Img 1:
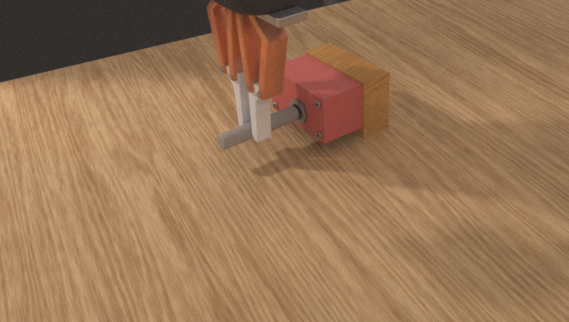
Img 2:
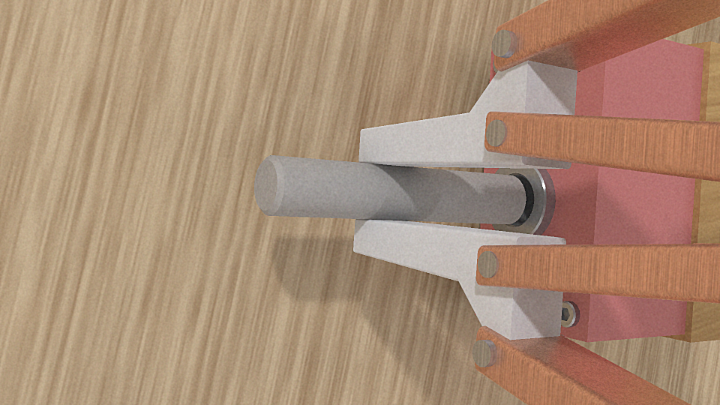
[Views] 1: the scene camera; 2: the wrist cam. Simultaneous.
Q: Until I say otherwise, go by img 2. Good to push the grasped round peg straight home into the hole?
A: Yes. It's lined up and straight, so push it straight in.
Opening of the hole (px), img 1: [296, 112]
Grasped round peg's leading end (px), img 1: [295, 112]
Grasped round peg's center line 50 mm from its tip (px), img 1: [240, 134]
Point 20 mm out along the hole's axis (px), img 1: [275, 120]
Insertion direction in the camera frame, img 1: [0.83, -0.36, 0.44]
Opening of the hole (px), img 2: [514, 200]
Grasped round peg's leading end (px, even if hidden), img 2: [510, 199]
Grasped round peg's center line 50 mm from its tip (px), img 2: [338, 189]
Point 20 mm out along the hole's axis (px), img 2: [451, 196]
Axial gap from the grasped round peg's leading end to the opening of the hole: 1.1 mm
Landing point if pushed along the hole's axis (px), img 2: [514, 200]
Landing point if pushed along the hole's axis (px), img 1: [296, 112]
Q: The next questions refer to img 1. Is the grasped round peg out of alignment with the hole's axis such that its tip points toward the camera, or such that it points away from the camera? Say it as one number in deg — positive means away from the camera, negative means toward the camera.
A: 0
